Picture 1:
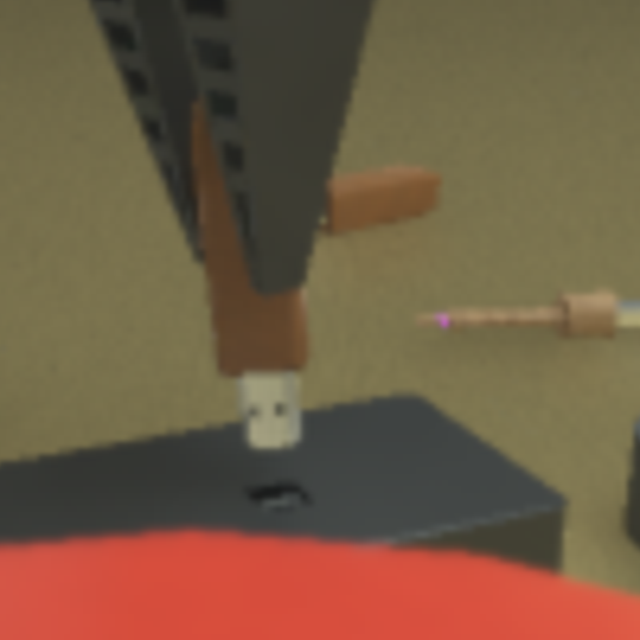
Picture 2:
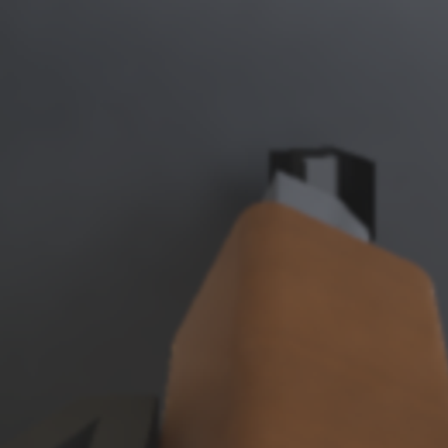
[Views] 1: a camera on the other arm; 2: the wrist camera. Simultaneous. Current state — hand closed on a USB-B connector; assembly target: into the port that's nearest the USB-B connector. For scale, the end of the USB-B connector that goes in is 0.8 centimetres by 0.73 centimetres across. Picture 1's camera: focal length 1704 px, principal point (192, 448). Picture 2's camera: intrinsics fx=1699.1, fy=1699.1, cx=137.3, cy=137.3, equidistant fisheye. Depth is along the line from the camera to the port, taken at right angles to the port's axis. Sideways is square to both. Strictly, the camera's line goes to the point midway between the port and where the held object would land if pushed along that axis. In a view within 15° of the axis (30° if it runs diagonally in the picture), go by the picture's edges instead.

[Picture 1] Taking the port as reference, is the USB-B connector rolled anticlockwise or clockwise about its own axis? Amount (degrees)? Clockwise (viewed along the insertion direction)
Clockwise, 28°
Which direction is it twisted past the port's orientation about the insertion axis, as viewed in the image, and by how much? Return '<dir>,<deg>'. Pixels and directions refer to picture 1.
clockwise,28
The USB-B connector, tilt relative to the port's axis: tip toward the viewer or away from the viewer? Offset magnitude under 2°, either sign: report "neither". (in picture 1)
Toward
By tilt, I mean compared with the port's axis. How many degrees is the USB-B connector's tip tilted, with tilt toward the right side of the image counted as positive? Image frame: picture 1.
6°
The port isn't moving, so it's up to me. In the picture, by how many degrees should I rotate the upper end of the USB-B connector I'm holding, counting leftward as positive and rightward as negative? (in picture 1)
-6°
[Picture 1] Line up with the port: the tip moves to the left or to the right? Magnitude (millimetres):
Right, 1.2 mm
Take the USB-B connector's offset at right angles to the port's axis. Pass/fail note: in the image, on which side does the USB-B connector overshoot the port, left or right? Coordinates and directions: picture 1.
Left
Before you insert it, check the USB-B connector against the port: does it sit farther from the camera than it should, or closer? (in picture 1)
Farther
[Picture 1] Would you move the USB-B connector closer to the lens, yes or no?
Yes
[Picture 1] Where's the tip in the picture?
(272, 439)
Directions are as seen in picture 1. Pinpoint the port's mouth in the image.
(280, 496)
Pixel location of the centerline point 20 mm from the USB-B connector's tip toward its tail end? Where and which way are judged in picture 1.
(258, 306)
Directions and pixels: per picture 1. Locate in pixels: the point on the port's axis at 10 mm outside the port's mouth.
(281, 433)
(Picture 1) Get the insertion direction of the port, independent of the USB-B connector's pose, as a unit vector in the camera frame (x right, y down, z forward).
[0.00, 0.91, 0.41]
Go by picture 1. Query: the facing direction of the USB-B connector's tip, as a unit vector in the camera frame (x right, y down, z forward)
[0.11, 0.93, 0.35]
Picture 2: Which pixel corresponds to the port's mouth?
(323, 203)
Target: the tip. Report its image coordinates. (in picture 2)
(300, 241)
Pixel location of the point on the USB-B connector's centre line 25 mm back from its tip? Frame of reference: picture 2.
(305, 420)
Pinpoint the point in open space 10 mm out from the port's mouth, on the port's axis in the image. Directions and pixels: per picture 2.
(341, 247)
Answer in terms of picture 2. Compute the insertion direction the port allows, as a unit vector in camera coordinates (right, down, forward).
[-0.02, -0.25, 0.97]
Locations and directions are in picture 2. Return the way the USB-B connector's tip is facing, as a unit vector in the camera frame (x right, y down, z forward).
[0.08, -0.33, 0.94]
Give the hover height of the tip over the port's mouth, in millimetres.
8.0 mm
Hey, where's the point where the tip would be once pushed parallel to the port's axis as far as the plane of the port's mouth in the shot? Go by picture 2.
(288, 207)
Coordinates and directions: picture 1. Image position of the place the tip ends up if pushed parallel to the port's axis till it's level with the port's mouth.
(271, 489)
